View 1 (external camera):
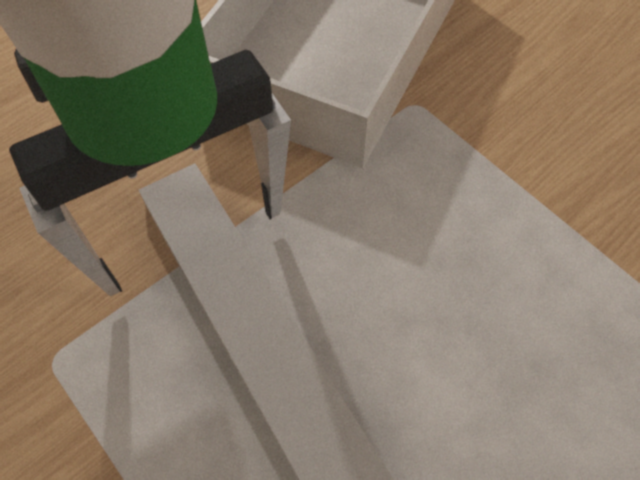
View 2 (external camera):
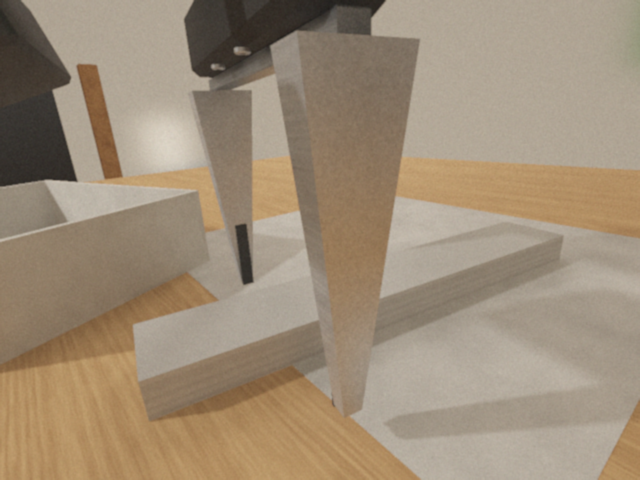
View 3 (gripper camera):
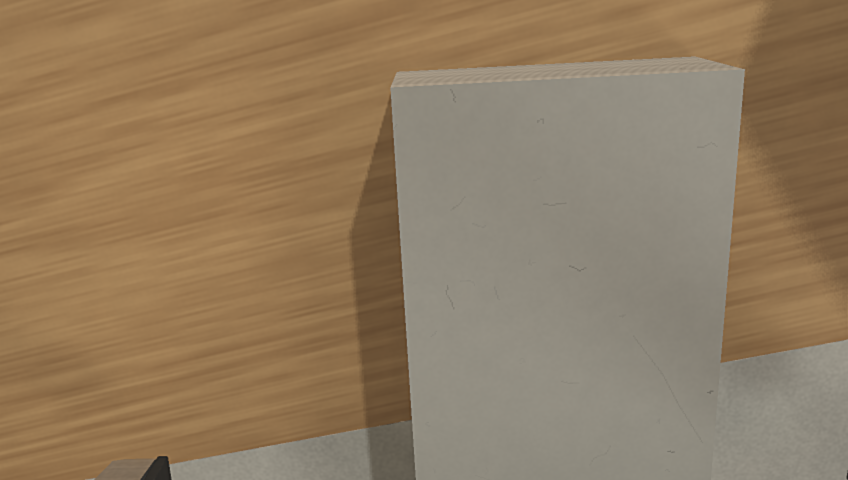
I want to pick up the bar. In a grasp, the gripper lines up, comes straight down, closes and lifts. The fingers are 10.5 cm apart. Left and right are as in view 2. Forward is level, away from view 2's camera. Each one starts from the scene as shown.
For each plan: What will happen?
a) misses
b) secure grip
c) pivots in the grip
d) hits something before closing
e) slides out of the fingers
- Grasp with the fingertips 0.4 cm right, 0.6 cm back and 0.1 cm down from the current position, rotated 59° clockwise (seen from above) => d
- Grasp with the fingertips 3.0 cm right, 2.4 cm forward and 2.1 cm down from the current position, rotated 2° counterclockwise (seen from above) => d
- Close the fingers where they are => b
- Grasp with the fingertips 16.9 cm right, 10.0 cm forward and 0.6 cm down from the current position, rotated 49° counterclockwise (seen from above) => e
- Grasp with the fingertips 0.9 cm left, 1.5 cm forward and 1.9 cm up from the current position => a
